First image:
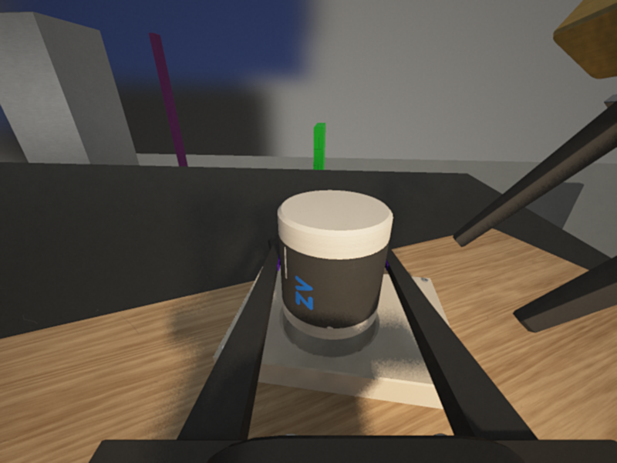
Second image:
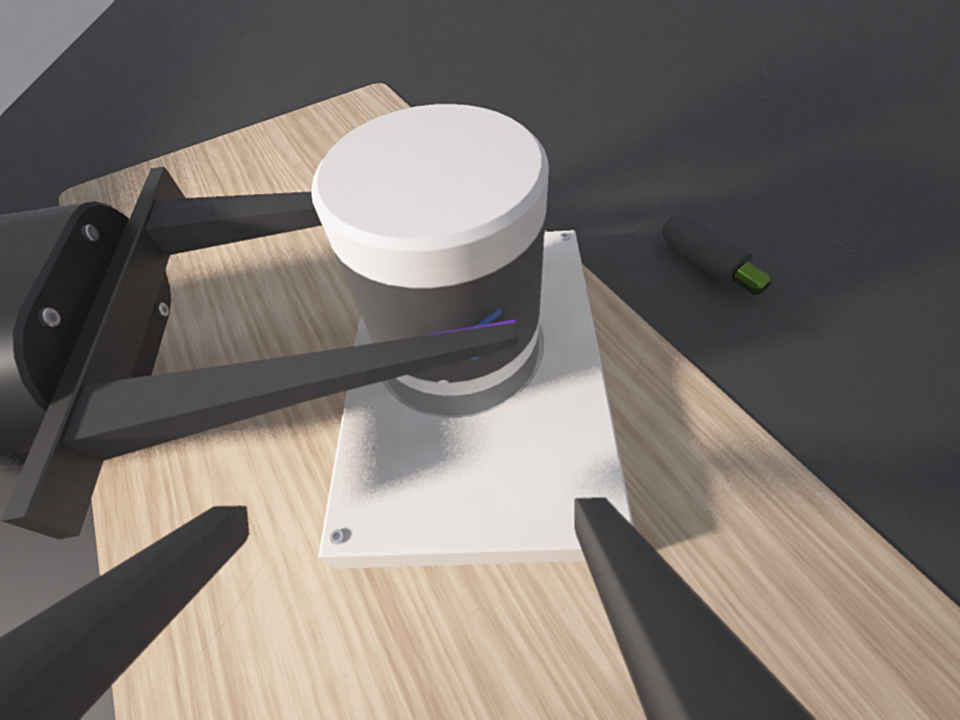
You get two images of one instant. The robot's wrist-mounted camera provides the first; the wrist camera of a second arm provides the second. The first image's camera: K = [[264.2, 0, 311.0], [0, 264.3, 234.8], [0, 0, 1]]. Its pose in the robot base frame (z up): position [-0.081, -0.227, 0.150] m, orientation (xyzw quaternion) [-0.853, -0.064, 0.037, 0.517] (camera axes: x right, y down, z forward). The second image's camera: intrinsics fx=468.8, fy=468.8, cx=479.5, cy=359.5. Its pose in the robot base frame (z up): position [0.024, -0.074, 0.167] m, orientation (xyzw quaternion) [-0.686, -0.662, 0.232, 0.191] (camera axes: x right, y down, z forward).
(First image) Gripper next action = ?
It's lined up and straight, so slide it straight in.
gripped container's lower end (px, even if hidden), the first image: (329, 303)
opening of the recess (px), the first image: (328, 314)
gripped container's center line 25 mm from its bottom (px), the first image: (331, 273)
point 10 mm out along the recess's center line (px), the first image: (329, 303)
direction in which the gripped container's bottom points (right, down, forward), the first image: [-0.01, 0.89, 0.46]
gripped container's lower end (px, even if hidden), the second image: (456, 327)
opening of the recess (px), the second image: (458, 342)
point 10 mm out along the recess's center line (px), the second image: (456, 326)
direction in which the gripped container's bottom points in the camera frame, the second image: [0.06, 0.56, 0.82]
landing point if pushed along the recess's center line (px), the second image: (459, 342)
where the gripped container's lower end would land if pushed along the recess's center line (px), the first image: (328, 314)
